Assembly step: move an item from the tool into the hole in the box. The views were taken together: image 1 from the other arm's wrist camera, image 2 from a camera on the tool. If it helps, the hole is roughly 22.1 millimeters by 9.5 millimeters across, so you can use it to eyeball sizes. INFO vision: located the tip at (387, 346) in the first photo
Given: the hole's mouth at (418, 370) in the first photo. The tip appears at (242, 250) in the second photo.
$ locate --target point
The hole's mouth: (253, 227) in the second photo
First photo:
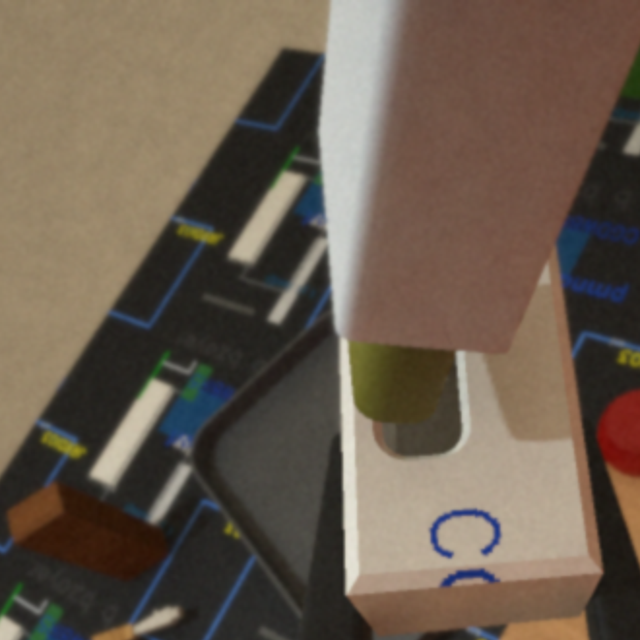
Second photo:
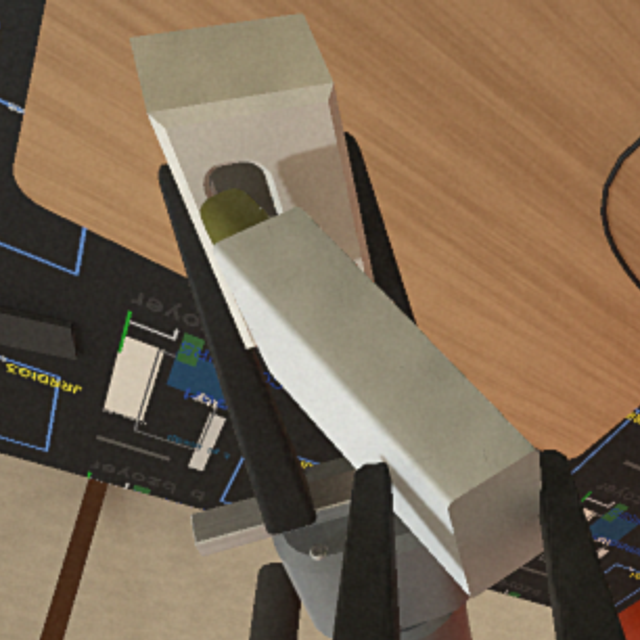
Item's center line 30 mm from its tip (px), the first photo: (445, 94)
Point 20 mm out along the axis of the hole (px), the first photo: (396, 251)
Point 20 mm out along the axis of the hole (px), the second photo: (276, 300)
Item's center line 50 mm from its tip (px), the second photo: (393, 412)
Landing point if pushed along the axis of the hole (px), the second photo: (237, 231)
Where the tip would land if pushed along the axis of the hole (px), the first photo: (393, 372)
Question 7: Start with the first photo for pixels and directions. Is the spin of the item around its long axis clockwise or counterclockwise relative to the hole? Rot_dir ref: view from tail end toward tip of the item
Counterclockwise
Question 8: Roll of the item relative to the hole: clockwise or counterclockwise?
Counterclockwise
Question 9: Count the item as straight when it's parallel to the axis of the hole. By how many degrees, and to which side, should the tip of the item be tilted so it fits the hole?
17° to the right
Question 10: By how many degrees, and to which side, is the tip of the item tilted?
17° to the left
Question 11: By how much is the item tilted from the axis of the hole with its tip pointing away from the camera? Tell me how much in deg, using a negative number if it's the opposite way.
-2
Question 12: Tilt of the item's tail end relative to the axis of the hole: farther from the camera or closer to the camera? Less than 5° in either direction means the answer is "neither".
neither
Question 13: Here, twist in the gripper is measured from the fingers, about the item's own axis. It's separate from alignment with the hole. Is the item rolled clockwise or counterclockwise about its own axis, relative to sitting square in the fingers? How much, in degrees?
Counterclockwise, 5°
